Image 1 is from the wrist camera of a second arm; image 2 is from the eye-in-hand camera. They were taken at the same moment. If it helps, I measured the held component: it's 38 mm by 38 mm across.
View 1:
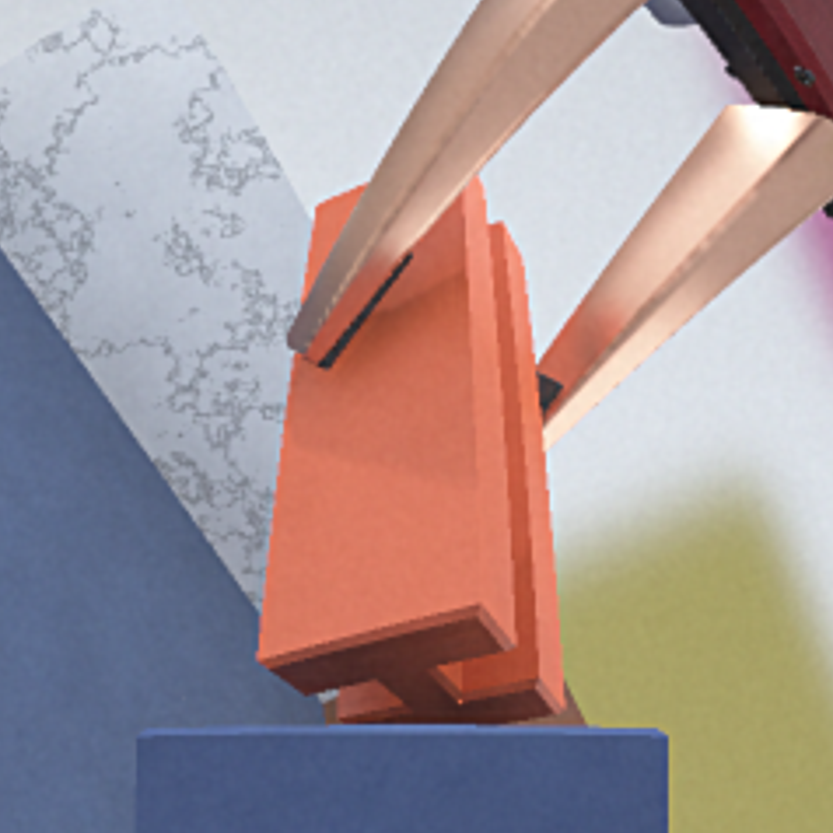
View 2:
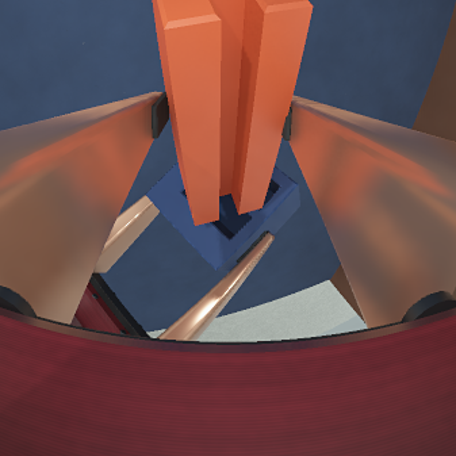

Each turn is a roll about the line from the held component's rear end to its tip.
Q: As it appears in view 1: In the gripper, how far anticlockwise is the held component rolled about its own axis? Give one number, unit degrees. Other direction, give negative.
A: -17
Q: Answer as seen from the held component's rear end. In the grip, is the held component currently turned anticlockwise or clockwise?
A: Anticlockwise
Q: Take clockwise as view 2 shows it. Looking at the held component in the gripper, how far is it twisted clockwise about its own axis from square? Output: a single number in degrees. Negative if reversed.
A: -17
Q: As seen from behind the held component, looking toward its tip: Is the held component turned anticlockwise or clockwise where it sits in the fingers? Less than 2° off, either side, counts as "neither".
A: Anticlockwise
